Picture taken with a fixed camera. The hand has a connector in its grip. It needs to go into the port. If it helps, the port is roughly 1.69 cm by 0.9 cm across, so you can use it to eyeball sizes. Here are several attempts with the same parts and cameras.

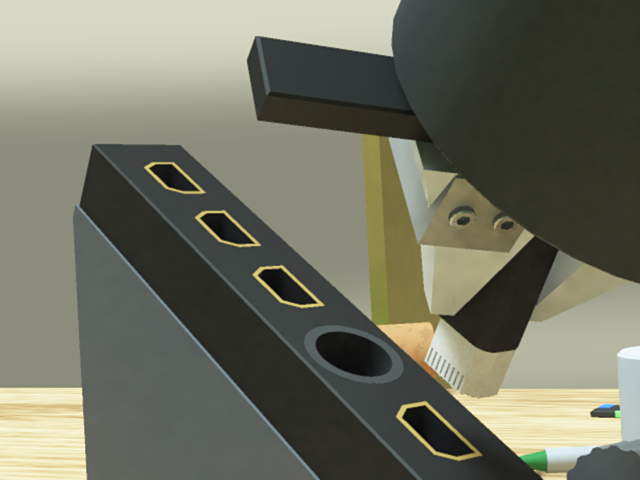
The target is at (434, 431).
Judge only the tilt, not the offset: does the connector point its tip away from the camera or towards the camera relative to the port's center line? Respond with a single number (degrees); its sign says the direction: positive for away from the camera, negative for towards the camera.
0.4
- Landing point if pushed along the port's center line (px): (434, 432)
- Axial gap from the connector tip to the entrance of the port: 14 mm

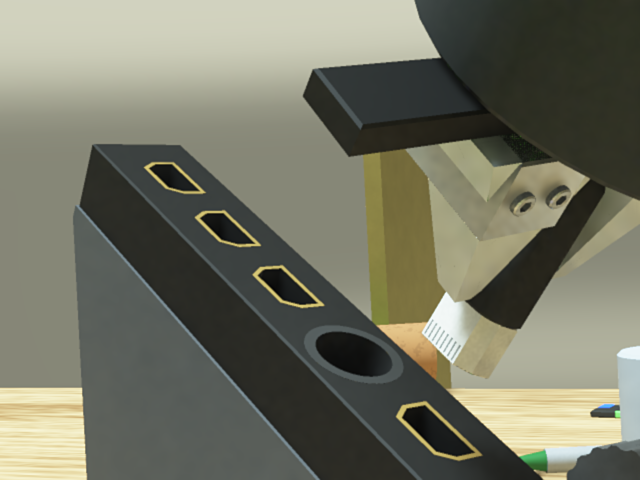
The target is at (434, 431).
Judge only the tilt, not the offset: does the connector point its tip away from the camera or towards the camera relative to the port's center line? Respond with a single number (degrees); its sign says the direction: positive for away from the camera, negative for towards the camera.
-12.5
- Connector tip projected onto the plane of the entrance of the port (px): (419, 435)
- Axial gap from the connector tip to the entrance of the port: 20 mm

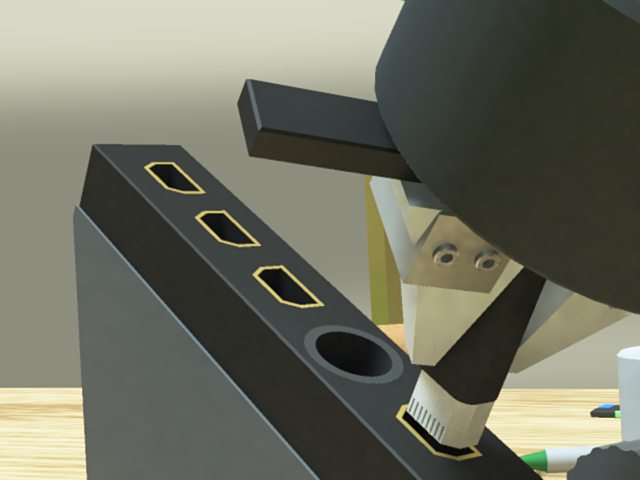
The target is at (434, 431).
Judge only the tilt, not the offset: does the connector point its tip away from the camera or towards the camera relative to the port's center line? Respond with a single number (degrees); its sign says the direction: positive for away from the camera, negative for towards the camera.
0.0
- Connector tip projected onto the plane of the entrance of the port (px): (434, 432)
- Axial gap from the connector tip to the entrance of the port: 2 mm

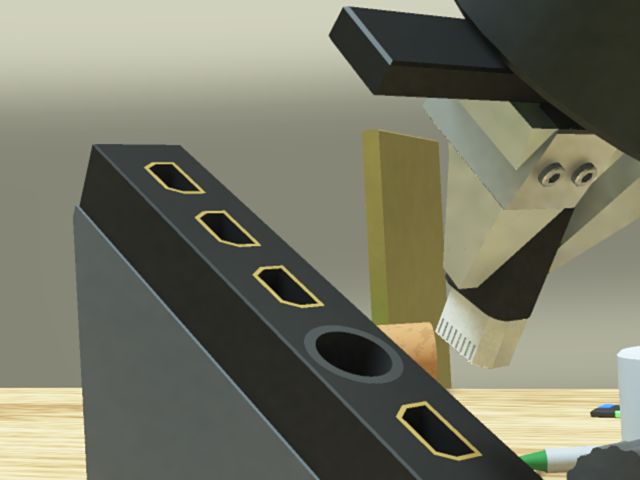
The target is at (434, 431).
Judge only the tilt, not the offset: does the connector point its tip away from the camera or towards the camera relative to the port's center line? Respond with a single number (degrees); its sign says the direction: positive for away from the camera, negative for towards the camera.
0.0
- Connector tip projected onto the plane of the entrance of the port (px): (434, 431)
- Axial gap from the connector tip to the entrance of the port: 21 mm

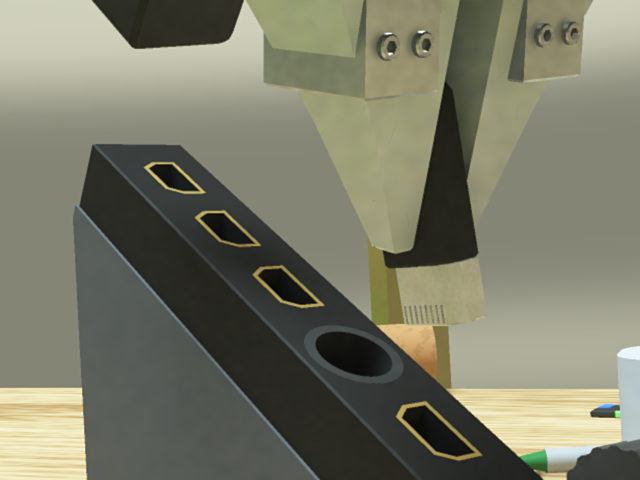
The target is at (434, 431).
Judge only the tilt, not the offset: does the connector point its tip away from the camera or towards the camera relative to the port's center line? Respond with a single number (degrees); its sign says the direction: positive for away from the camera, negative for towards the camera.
-16.2
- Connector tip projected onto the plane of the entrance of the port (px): (394, 445)
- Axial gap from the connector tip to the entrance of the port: 30 mm

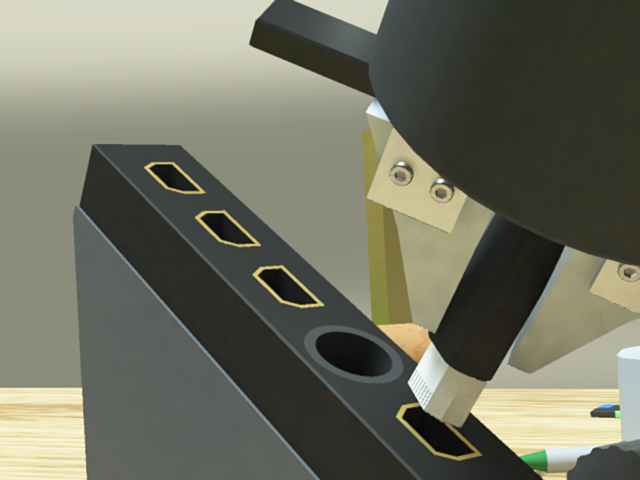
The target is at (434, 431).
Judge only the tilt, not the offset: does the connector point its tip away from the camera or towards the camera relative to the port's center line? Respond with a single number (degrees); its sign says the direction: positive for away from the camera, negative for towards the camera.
-10.8
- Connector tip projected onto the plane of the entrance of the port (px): (426, 416)
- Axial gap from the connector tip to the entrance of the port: 4 mm

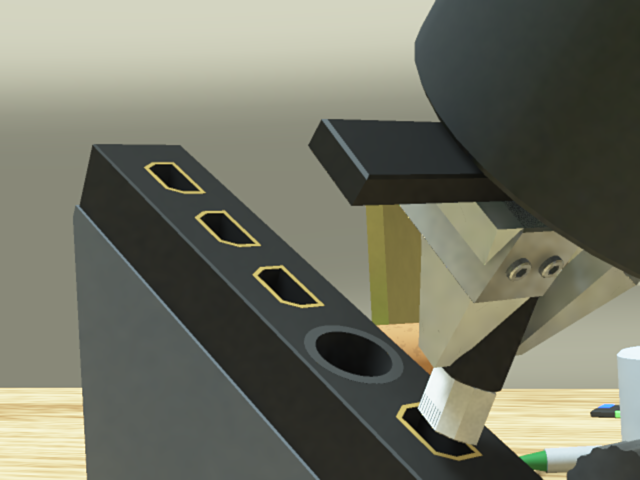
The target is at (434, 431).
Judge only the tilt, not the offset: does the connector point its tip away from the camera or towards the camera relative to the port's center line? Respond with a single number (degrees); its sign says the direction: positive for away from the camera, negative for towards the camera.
-15.0
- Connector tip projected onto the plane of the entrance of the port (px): (436, 445)
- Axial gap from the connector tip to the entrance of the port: 5 mm

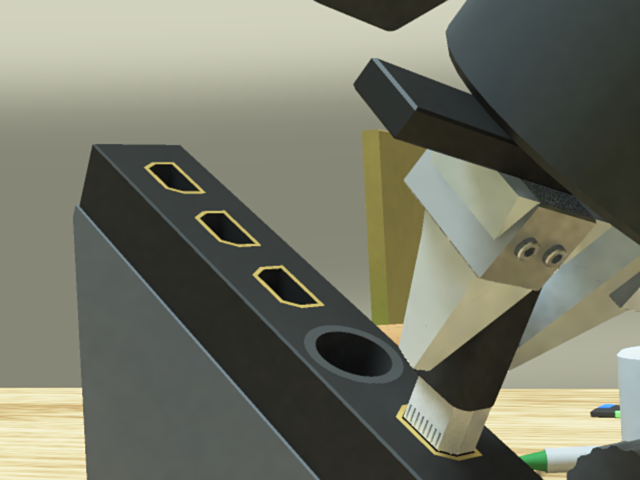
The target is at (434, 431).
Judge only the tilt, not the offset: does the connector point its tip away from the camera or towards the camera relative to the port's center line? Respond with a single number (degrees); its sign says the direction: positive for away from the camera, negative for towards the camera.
0.0
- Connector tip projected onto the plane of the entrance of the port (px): (434, 431)
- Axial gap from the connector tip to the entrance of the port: 0 mm
